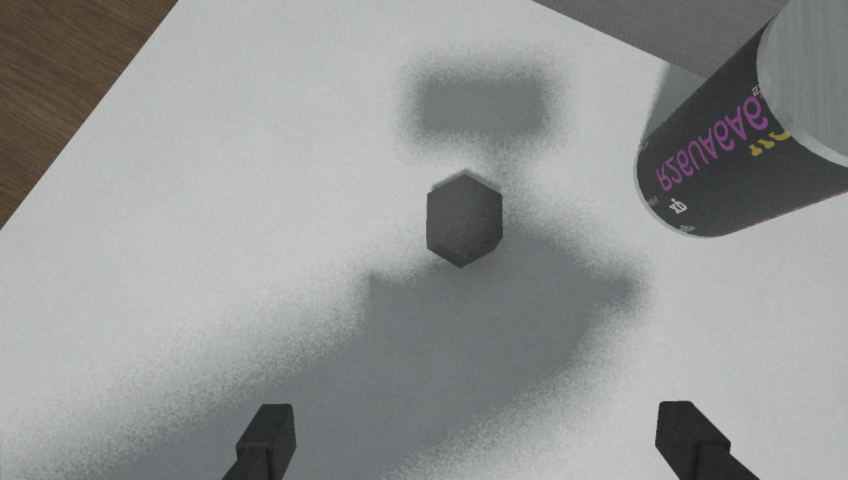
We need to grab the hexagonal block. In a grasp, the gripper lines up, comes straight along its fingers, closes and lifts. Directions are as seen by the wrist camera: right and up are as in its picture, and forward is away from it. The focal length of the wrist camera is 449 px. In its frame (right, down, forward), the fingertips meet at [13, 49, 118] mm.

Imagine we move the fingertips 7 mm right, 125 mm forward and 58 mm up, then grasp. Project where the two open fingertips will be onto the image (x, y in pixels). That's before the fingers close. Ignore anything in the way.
[374, 225] and [549, 222]

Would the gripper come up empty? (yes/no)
no

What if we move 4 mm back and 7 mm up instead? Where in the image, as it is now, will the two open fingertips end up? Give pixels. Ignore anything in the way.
[291, 405] and [663, 403]

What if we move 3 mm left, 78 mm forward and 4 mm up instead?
[340, 344] and [557, 342]

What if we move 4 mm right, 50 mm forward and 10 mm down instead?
[344, 397] and [598, 395]

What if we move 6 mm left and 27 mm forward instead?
[299, 392] and [593, 390]
